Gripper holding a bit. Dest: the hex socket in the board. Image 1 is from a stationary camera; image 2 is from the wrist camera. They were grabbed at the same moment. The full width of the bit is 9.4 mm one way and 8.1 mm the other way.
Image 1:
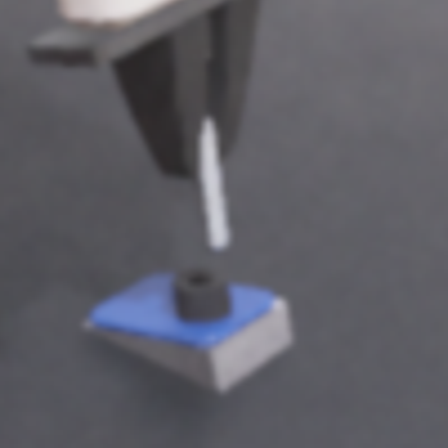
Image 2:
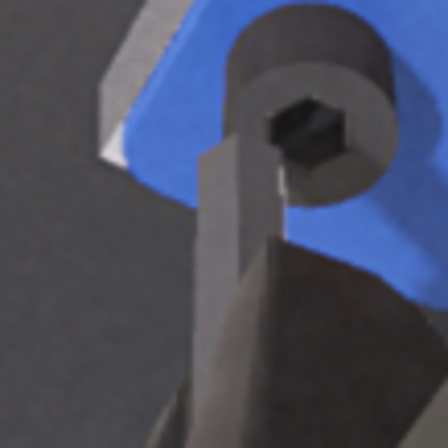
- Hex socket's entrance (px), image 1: [200, 279]
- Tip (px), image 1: [214, 243]
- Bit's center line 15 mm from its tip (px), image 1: [208, 200]
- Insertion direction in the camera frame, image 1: [0.12, 0.92, 0.38]
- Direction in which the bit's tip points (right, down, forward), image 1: [0.15, 0.91, 0.39]
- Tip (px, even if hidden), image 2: [241, 168]
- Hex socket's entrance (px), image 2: [310, 138]
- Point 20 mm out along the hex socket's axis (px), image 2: [312, 255]
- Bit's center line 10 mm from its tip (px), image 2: [242, 230]
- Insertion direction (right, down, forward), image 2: [0.00, -0.64, 0.77]
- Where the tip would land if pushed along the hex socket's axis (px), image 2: [244, 83]
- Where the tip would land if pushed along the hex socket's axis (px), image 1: [219, 286]
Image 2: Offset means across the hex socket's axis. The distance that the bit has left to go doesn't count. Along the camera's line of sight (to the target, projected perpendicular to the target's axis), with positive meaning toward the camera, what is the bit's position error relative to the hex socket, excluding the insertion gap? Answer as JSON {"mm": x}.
{"mm": 7}
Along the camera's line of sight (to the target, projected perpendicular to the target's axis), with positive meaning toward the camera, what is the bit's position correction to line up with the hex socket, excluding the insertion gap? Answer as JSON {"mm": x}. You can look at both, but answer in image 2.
{"mm": -7}
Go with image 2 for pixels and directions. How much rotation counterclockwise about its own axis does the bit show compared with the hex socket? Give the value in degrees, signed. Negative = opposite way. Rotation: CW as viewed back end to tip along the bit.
3
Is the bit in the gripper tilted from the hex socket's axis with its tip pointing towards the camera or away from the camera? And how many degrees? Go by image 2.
1° away
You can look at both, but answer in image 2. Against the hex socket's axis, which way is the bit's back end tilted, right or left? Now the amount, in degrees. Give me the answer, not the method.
2° right
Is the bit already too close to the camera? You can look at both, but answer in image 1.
Yes
